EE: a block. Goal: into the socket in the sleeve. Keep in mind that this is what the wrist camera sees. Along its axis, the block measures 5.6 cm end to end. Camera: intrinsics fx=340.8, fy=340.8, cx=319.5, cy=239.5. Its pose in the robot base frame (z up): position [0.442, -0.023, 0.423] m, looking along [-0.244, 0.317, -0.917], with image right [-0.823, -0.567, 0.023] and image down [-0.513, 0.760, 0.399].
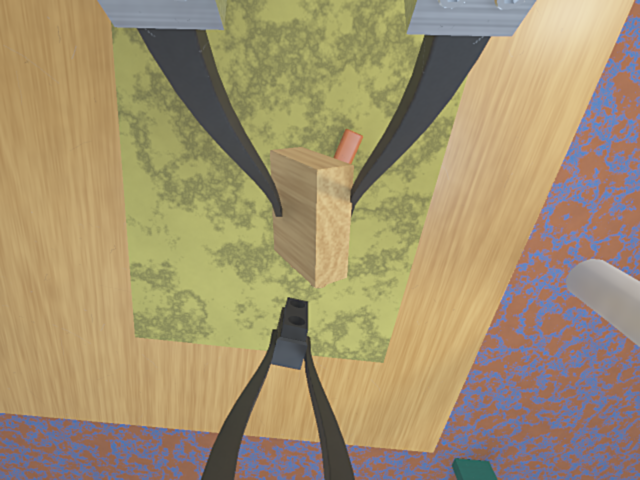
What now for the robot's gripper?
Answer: Swing the block's rear end 13° right and 12° away from the camera, pivoting on its tip. Twist it 32° clockwise, as seen from its rear end. Move the block 16.5 mm away from the camera. Then slide it straight in.
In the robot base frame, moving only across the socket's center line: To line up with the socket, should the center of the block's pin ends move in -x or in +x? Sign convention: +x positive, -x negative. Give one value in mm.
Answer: -2.2
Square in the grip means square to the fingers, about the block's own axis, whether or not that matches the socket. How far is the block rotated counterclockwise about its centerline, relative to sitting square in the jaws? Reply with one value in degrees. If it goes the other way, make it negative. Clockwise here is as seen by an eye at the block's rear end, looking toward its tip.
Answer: +32
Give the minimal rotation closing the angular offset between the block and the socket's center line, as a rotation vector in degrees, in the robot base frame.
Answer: [9, 5, -14]
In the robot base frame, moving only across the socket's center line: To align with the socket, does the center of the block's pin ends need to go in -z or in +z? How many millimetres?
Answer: -z, 16.2 mm
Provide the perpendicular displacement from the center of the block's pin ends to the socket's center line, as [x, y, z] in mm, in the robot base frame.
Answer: [-2.2, 1.5, -16.2]
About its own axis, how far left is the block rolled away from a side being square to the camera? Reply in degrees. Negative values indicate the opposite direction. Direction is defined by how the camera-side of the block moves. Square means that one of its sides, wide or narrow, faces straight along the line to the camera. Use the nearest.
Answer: -31
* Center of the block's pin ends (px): (308, 274)
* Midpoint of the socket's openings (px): (297, 311)
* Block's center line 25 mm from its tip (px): (308, 226)
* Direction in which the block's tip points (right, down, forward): [-0.02, 0.90, 0.44]
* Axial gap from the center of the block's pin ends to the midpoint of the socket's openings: 28.9 mm
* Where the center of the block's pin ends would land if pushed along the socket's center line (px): (293, 326)
